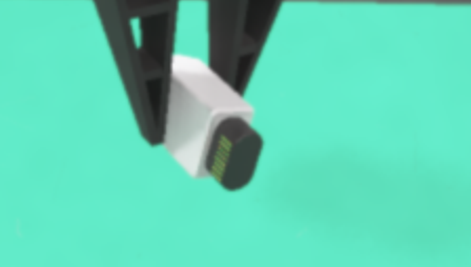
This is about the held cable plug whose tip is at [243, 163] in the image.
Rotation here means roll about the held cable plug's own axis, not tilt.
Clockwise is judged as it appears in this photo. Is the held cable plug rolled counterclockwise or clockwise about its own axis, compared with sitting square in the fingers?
Clockwise
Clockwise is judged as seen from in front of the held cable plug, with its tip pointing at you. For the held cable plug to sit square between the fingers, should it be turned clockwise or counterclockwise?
Counterclockwise
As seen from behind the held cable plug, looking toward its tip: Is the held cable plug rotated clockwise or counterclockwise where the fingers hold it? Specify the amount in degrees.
Counterclockwise, 13.6°
